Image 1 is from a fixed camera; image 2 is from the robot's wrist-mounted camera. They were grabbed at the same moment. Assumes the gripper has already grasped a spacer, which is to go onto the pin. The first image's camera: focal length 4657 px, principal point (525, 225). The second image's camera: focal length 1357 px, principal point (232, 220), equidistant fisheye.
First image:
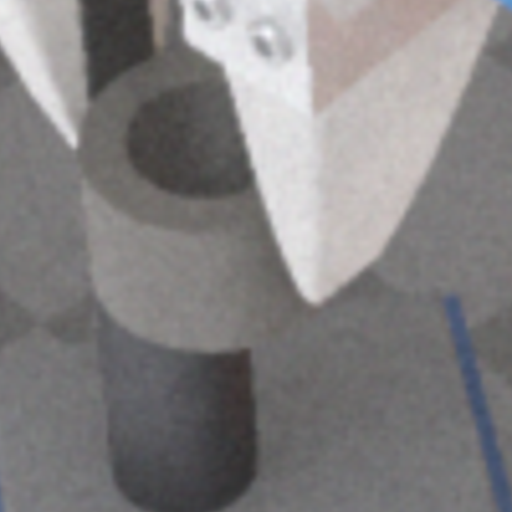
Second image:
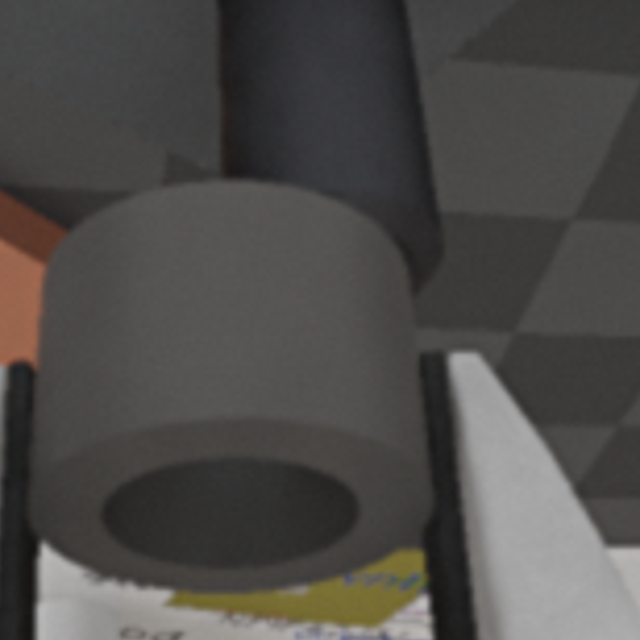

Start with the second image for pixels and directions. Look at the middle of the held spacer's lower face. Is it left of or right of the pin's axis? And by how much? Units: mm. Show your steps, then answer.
Leading end at (224, 295), pin at (336, 280)
Gap along the axis ≈ 1.3 mm
Pushed straight on, it lands at (224, 281)
Its miss has a component of 111.5 px left
Scale that way ≈ 12.67 px/mm
Offset = 111.5 / 12.67 = 8.8 mm
Final answer: left, 8.8 mm
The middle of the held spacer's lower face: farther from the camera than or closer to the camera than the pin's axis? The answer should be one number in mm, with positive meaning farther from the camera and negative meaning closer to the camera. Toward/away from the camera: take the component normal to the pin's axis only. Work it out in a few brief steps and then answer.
The second image: leading end at (224, 295), pin at (336, 280)
The first image: leading end at (218, 259), pin at (163, 229)
Let g be the gap along the axis, d the offset away from the second image's camera, and s the offset to the right in the second image
s ≈ -8.8 mm
In the second image it looks 0.4 mm out along the axis: 0.82 g + 0.57 d + 0.03 s = 0.4
In the first image it looks 5.7 mm across the axis (right is positive): 0.7 d - 0.71 s = 5.7
Solving: g = 1.4 mm, d = -0.8 mm
Final answer: -0.8
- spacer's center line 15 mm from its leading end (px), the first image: (210, 165)
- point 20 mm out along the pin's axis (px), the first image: (152, 104)
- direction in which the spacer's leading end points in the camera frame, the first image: [0.01, 0.70, 0.72]
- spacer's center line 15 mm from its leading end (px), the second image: (229, 465)
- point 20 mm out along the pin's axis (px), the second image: (354, 508)
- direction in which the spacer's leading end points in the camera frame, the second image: [-0.03, -0.79, 0.61]
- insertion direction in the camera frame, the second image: [-0.03, -0.79, 0.61]
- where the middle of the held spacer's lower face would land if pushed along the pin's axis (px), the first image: (218, 267)
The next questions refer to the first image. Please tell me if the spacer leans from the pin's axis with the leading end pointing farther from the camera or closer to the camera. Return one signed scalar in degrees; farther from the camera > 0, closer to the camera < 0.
0
